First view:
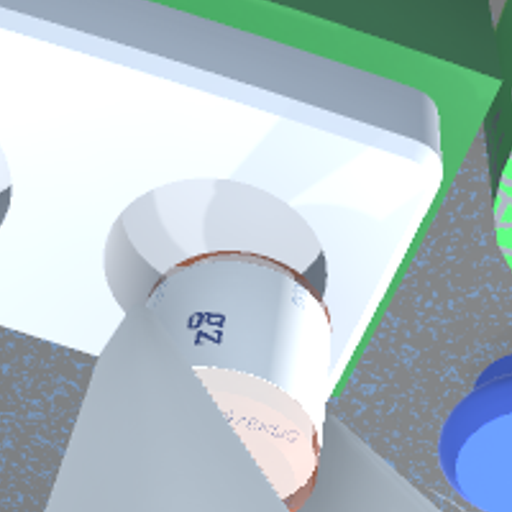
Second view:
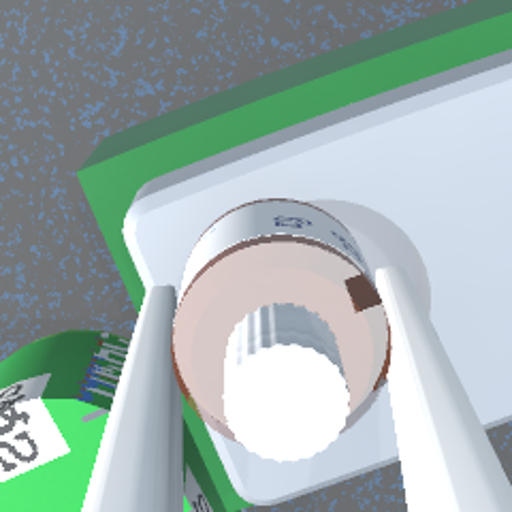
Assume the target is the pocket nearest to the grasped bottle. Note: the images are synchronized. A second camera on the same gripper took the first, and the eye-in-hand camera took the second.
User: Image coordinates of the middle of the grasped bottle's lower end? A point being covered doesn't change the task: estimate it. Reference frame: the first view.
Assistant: (239,313)
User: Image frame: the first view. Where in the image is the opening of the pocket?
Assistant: (214,271)
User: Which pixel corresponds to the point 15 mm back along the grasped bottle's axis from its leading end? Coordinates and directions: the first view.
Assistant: (223,405)
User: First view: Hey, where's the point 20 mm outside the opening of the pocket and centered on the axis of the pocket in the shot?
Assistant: (191,394)
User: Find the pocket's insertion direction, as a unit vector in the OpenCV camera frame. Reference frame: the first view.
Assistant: [0.22, -0.59, 0.77]
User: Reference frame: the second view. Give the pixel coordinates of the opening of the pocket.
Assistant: (324,304)
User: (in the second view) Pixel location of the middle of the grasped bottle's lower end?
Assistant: (275,284)
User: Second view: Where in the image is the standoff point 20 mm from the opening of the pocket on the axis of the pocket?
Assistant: (337,364)
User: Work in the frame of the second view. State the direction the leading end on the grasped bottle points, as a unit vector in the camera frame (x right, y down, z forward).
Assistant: [-0.05, -0.36, 0.93]
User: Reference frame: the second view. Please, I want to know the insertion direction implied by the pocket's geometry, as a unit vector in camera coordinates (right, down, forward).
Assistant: [-0.05, -0.38, 0.92]
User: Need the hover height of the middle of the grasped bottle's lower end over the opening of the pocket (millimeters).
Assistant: 0.3 mm
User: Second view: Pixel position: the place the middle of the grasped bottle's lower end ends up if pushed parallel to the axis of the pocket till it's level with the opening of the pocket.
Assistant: (275,283)
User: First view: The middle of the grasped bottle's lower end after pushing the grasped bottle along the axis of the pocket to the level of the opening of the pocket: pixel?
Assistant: (239,311)
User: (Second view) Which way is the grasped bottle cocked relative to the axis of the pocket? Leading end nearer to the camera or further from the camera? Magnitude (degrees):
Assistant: Further, 1.1 degrees
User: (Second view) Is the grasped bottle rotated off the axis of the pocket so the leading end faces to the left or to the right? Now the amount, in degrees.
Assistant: Left, 0.2 degrees
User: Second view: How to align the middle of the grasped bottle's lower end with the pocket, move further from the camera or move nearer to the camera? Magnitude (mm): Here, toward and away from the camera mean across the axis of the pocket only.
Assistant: Further, 3.4 mm
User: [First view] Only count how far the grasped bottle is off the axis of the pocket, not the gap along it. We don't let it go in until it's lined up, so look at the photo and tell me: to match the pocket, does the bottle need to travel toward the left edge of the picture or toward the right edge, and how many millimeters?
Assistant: Toward the left edge, 3.6 mm
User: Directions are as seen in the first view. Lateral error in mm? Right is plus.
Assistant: 3.6 mm
